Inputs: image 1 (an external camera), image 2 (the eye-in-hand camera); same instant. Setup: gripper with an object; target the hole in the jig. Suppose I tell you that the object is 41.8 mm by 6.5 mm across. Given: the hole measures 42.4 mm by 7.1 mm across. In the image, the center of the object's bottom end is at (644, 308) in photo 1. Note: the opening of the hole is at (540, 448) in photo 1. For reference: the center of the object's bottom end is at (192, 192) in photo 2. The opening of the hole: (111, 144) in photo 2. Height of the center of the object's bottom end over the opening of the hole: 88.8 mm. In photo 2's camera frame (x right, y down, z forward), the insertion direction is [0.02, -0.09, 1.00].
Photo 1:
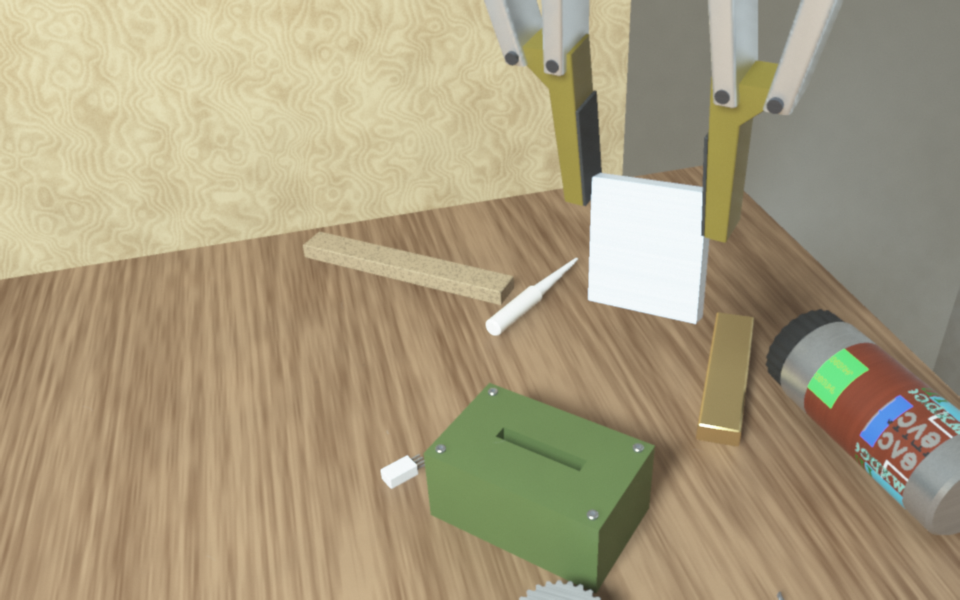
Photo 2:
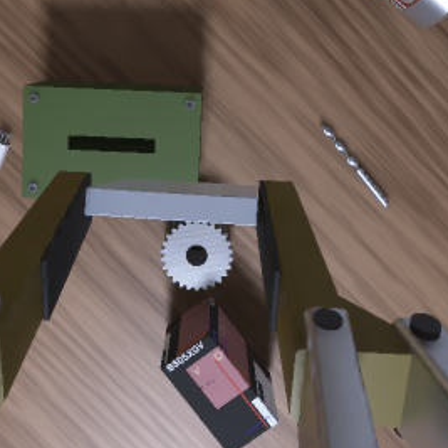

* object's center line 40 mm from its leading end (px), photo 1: (650, 202)
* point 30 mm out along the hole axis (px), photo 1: (539, 397)
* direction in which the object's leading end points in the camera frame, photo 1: [0.02, 0.92, 0.39]
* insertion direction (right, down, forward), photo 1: [0.05, 0.82, 0.58]
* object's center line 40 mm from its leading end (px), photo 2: (174, 203)
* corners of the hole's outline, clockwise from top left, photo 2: (67, 135), (155, 139), (155, 153), (67, 149)
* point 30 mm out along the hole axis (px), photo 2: (99, 157)
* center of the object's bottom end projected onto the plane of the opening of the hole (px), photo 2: (199, 141)
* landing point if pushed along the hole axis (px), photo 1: (631, 479)
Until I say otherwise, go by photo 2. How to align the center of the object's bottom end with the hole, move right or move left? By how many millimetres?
left, 42.3 mm
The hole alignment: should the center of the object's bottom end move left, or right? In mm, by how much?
left, 42.3 mm
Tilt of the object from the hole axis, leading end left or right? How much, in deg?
right, 5°
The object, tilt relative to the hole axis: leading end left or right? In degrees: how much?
right, 5°
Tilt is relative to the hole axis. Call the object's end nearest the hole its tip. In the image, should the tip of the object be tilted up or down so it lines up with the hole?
up
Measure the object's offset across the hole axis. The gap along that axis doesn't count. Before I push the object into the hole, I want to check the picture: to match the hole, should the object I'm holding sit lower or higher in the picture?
lower
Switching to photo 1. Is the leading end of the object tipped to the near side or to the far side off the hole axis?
near side
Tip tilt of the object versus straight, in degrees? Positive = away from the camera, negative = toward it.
-12°
